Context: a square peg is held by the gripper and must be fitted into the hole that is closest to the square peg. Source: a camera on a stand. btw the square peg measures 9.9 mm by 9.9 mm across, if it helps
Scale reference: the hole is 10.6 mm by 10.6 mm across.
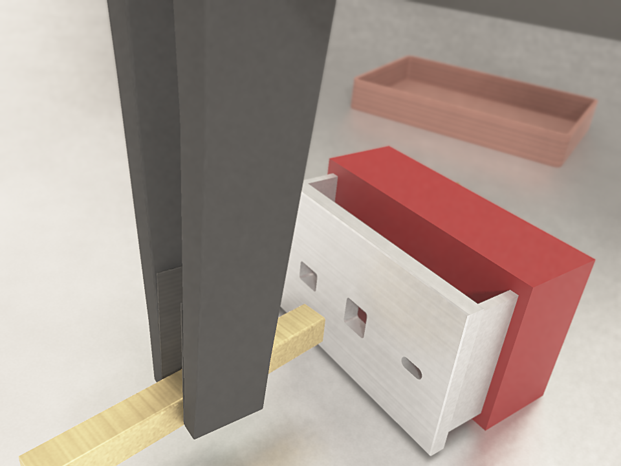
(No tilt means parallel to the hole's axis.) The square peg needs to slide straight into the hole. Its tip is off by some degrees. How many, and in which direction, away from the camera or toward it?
6 degrees, away from the camera.

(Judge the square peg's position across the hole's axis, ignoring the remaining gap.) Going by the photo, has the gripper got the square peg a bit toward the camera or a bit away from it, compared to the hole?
A bit away from the camera, 1.2 mm.

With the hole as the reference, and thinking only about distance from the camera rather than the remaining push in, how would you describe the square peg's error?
Further from the camera than the target

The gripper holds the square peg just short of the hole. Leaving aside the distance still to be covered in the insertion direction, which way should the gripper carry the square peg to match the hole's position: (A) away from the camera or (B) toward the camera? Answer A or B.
B

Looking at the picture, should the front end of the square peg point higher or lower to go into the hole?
lower

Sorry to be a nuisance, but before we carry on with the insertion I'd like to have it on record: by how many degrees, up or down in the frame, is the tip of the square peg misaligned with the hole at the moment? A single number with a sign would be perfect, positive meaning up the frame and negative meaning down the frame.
+7°

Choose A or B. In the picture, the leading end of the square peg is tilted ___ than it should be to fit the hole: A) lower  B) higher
B

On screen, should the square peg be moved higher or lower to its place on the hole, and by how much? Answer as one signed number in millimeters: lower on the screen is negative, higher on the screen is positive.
-3.4 mm
